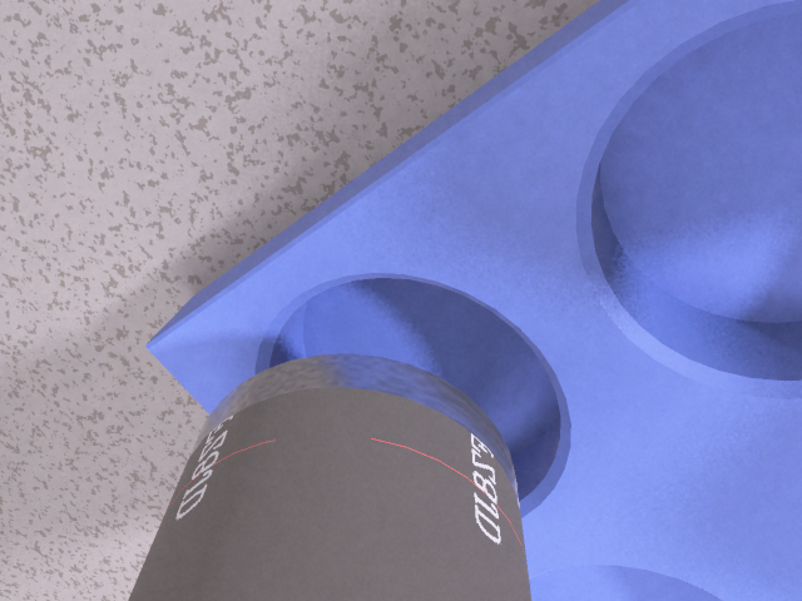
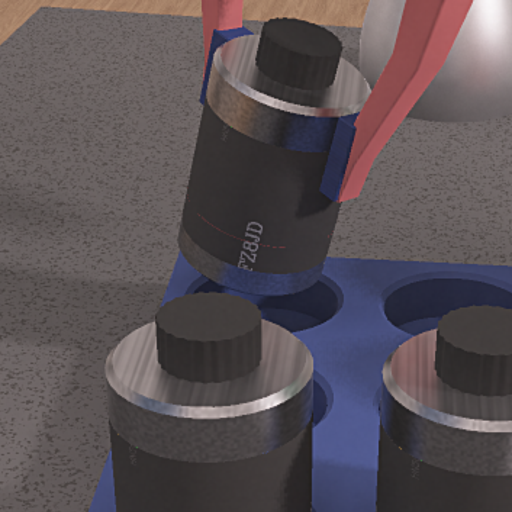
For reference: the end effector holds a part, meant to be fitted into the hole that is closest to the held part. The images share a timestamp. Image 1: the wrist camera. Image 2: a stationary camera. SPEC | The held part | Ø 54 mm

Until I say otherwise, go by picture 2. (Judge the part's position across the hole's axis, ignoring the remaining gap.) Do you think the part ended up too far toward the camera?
No
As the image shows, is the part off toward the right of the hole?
No
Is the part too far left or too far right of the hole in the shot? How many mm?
Left, 5.2 mm
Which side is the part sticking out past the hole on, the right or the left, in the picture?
left
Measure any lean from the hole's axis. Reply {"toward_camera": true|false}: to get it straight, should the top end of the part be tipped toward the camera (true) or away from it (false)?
{"toward_camera": false}
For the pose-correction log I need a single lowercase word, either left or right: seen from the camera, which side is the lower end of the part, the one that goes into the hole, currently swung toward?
left
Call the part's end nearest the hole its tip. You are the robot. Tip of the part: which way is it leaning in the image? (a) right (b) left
b
